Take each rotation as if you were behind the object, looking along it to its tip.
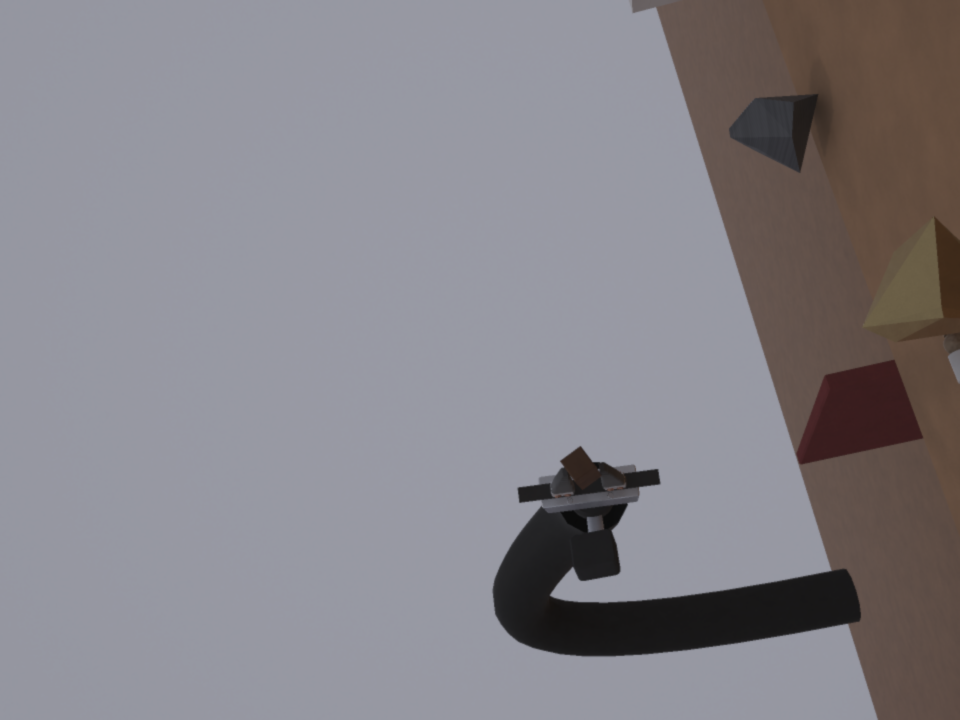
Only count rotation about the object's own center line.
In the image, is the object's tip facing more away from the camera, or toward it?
Toward
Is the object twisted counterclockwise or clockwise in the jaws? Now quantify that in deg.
Clockwise, 28.5°
